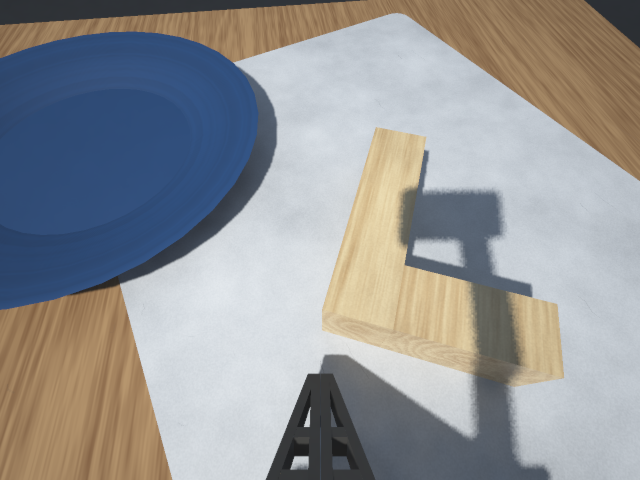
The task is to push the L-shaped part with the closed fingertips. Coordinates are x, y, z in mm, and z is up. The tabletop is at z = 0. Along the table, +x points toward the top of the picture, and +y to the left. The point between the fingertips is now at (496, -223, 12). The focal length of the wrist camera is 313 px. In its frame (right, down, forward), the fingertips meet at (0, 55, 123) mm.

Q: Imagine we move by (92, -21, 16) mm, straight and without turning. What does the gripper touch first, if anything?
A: The L-shaped part
